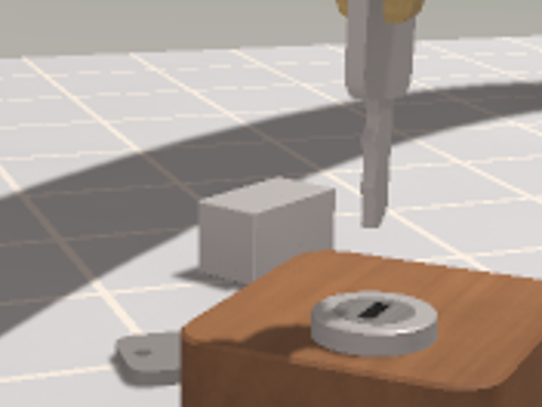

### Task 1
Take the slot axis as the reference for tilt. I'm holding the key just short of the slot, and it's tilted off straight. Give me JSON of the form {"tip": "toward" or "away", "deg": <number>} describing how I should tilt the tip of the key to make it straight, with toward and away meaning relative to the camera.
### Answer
{"tip": "away", "deg": 8}
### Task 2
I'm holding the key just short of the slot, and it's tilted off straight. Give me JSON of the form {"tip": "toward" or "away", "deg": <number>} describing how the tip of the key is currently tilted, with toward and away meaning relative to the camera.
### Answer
{"tip": "toward", "deg": 8}
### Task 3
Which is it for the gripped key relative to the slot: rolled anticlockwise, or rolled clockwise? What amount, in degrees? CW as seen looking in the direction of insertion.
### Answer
Unclear from this view: somewhere between 21° clockwise and 8° anticlockwise. A closer look or another angle would help.
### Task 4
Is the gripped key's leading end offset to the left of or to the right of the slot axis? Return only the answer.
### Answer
Left
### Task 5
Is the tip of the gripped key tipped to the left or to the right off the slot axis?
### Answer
Left
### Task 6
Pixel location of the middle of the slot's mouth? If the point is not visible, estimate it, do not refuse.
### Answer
(374, 310)
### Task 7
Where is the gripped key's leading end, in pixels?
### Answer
(370, 227)
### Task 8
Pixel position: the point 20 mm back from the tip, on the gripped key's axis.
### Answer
(377, 112)
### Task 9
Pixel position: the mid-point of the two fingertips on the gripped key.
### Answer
(380, 18)
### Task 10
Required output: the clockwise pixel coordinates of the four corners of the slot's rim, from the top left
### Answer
(356, 317), (376, 301), (392, 304), (372, 320)
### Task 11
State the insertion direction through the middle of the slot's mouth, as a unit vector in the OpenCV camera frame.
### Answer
[-0.02, 0.94, 0.34]
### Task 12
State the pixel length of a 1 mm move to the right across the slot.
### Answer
5.6
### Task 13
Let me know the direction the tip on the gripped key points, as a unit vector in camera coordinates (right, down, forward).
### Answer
[-0.06, 0.98, 0.20]
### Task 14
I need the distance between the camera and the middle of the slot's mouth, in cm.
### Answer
27.2 cm
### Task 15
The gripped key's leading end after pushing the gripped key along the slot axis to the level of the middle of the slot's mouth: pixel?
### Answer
(367, 310)
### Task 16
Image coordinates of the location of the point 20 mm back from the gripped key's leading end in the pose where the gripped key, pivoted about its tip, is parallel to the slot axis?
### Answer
(373, 114)
